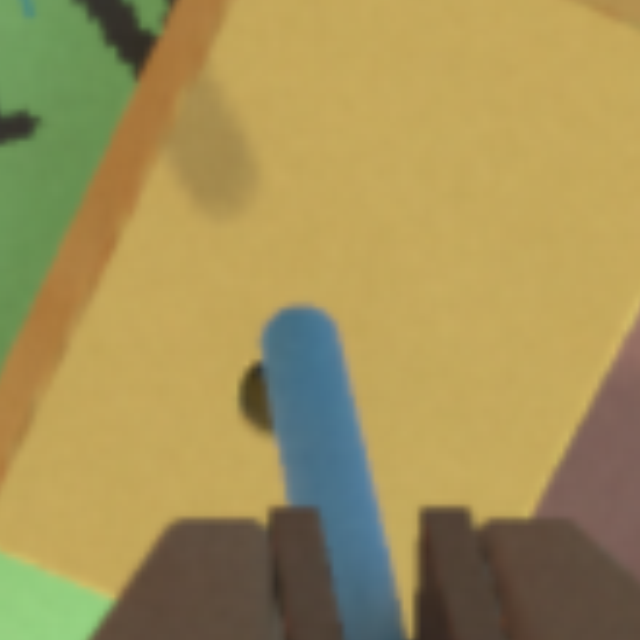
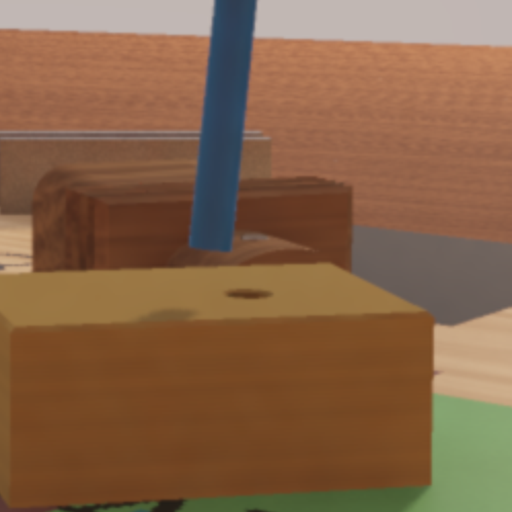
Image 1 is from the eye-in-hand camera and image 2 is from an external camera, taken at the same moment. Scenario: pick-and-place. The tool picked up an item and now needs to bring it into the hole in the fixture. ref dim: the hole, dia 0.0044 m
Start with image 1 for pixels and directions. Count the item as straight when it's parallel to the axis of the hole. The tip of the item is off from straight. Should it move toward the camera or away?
away

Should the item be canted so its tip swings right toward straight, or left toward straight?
Left

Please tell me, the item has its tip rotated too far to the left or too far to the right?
Too far to the right.

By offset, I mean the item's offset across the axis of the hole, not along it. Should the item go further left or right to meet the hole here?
left

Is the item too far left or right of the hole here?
right

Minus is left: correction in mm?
-1.9 mm

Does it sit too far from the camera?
No.

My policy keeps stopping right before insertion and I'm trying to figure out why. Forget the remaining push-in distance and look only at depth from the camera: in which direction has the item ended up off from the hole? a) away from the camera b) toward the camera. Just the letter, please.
b

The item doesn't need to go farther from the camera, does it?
Yes, it does.
